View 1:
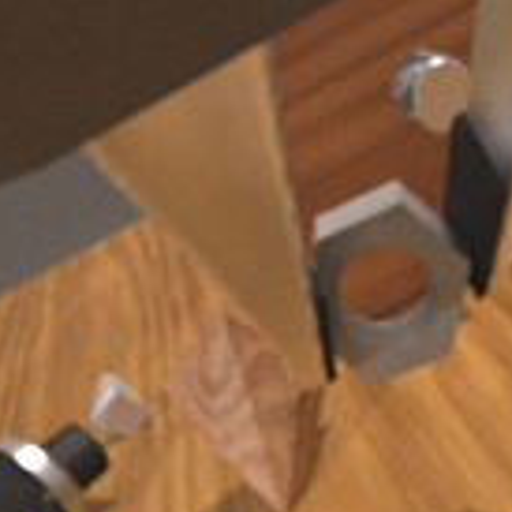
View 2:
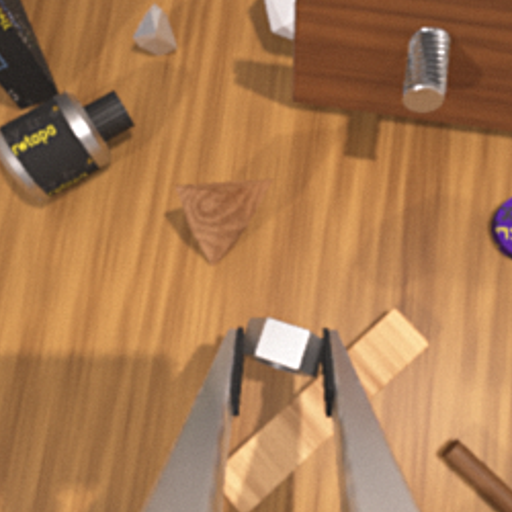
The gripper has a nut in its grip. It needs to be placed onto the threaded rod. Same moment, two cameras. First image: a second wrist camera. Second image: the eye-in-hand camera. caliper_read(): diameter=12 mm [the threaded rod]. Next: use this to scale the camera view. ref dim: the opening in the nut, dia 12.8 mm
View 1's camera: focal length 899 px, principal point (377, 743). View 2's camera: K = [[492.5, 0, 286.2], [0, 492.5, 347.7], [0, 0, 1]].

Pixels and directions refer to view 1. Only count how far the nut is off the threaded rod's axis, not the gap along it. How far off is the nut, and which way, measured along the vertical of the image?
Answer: 12.5 mm toward the bottom
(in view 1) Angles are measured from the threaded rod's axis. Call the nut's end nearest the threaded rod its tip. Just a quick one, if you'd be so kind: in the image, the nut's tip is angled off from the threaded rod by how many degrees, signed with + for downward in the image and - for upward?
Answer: -4°
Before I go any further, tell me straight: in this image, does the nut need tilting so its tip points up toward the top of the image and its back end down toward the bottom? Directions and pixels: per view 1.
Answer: No
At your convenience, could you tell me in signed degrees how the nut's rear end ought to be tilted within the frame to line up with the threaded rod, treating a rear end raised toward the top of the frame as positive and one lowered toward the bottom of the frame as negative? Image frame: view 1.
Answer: +4°
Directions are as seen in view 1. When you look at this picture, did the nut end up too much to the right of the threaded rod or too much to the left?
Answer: left
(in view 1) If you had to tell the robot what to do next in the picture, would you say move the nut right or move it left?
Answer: I'd say move it right.
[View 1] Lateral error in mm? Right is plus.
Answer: -26.1 mm
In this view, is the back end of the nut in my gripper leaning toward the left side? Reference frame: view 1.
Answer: Yes
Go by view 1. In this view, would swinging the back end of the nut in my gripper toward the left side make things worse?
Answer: Yes
